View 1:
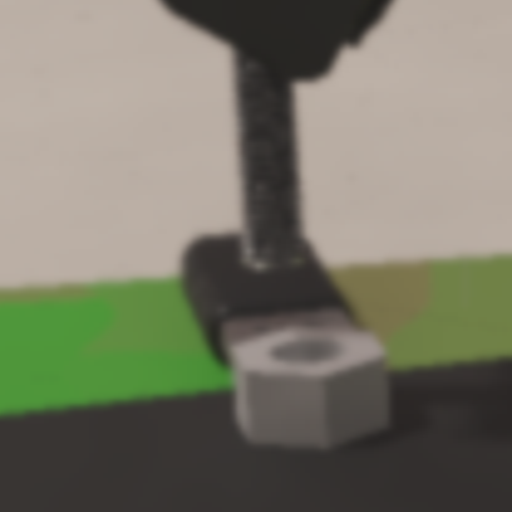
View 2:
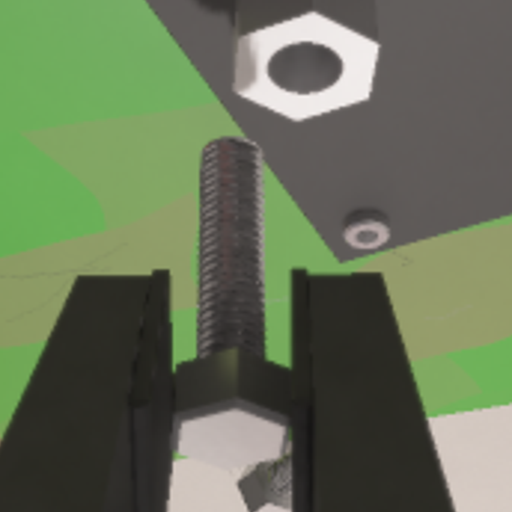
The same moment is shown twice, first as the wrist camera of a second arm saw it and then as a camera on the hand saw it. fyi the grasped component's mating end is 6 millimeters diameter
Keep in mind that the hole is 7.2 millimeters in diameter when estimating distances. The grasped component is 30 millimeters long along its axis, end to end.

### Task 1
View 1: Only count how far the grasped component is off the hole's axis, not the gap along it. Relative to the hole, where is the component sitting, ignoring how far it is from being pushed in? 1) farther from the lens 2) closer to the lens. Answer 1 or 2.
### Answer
1
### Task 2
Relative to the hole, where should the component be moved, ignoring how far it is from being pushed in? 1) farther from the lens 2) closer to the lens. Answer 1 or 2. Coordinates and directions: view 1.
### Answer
2
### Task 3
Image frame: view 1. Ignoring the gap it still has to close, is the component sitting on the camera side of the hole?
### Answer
No
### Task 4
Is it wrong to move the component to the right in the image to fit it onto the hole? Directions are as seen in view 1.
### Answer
No
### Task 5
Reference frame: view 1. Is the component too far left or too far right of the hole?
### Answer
left
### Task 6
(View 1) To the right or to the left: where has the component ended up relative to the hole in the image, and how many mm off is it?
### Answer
To the left, 2.5 mm
